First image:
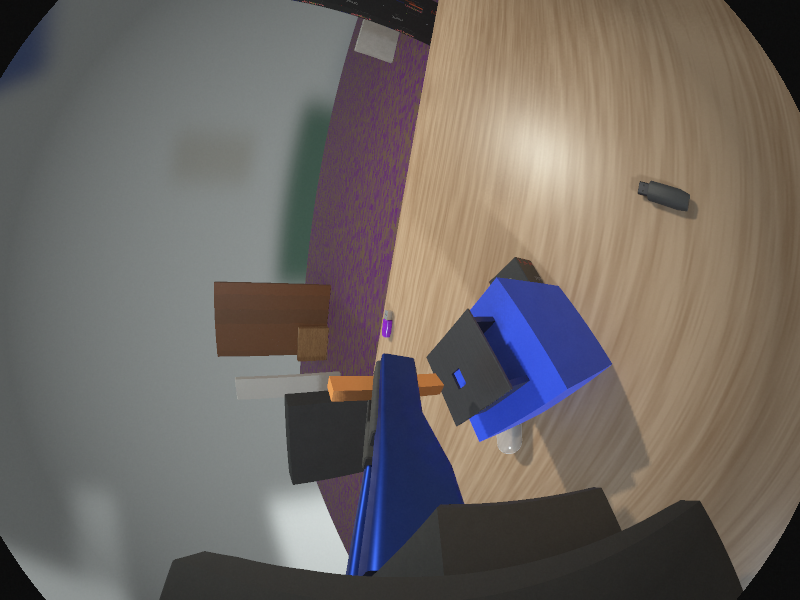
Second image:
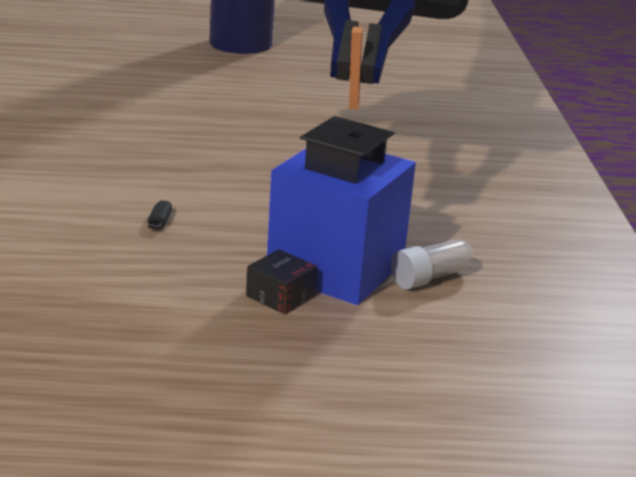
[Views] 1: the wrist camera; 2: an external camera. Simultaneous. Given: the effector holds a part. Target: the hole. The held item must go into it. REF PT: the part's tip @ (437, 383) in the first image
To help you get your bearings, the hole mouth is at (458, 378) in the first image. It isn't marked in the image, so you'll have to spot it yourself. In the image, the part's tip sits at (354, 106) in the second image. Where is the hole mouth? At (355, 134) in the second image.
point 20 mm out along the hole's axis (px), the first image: (424, 385)
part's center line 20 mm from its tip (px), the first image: (395, 386)
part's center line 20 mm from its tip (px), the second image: (355, 73)
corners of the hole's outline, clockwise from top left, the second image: (347, 135), (354, 131), (363, 133), (356, 138)
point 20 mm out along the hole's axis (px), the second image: (358, 101)
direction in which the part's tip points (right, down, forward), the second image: [-0.02, 0.84, 0.54]
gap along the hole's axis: 15.7 mm
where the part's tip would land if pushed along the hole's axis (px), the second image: (351, 132)
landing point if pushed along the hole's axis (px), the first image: (464, 378)
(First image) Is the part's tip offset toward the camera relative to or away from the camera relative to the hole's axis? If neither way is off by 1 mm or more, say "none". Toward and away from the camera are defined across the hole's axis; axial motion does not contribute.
toward
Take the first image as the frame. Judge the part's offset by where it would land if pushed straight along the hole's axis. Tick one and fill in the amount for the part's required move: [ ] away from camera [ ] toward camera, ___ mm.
Away from camera, 3.9 mm
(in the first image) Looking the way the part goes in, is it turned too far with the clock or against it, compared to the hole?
Against it
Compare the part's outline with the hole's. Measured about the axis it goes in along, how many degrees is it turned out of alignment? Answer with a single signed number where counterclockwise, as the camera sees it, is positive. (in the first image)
+22 degrees
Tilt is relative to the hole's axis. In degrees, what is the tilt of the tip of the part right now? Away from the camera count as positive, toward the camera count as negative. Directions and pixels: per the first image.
-2°
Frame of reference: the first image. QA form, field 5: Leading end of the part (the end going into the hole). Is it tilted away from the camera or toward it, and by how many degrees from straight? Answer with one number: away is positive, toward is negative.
-2°
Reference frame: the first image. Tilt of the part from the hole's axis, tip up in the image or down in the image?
down
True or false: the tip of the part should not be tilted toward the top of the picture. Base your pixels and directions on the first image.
False
